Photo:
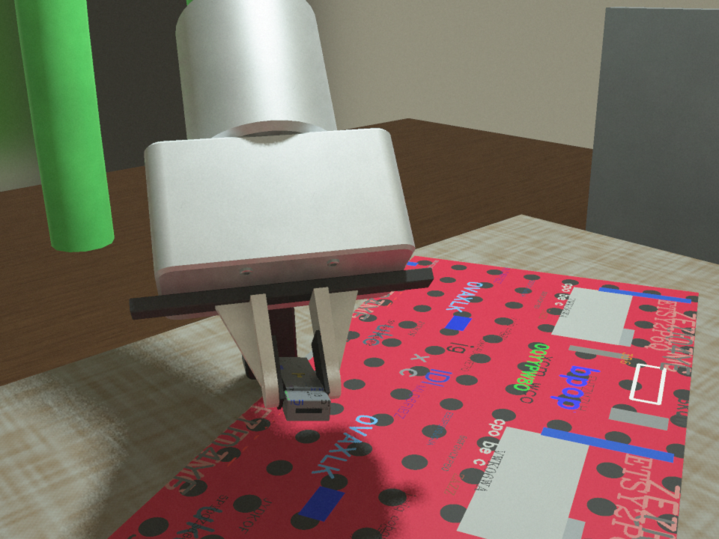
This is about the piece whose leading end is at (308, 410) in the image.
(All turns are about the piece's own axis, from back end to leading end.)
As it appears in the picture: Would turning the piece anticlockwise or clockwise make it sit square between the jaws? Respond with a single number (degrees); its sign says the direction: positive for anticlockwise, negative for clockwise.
8

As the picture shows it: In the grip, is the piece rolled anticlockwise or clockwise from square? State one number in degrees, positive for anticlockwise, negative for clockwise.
-8

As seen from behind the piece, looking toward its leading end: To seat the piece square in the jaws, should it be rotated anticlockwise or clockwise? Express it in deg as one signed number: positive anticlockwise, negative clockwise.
-8
